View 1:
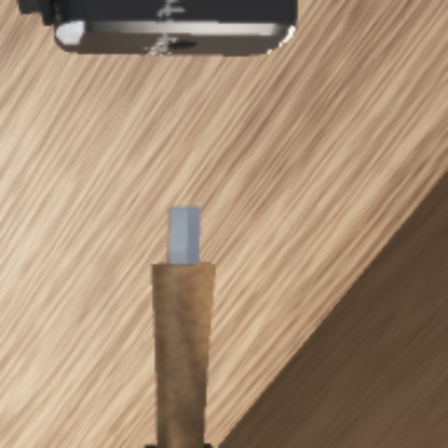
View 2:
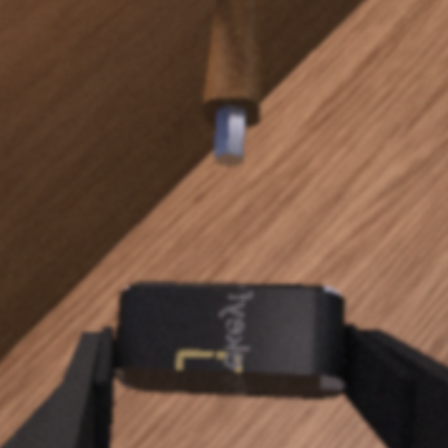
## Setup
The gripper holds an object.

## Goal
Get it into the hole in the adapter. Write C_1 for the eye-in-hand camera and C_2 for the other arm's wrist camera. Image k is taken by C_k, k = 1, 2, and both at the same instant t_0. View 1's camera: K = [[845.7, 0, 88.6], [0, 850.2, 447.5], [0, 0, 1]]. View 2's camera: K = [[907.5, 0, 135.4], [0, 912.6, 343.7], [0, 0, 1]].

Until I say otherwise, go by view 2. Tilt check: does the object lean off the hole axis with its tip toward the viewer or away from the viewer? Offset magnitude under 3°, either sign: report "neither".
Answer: neither
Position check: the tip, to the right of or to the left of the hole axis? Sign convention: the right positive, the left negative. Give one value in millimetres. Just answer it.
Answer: -1.1
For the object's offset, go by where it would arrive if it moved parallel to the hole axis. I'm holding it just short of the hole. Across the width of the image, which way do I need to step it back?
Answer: To the right.
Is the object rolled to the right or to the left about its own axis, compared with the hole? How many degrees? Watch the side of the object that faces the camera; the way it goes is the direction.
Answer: Unclear from this view: somewhere between 12° left and 25° right. A closer look or another angle would help.
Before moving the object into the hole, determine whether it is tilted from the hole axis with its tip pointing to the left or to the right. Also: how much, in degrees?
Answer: 0°
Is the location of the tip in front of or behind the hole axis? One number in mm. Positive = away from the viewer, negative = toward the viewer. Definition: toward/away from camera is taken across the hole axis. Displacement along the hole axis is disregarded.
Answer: -1.6
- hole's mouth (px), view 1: (178, 44)
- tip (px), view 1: (183, 206)
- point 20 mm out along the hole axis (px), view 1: (177, 169)
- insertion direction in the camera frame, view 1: [-0.01, -0.97, -0.24]
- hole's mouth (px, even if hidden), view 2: (226, 297)
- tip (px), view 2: (228, 160)
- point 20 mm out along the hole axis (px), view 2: (232, 195)
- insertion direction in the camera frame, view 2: [-0.08, 0.96, -0.26]
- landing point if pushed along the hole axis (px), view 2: (220, 294)
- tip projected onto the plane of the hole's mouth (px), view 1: (186, 42)
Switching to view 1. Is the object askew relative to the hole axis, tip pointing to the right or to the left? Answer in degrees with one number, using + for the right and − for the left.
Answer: 0
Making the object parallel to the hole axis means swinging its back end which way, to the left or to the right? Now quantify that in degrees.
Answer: 0°
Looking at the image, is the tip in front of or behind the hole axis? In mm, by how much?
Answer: 1.4 mm in front
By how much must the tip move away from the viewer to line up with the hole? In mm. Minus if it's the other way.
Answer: 1.4
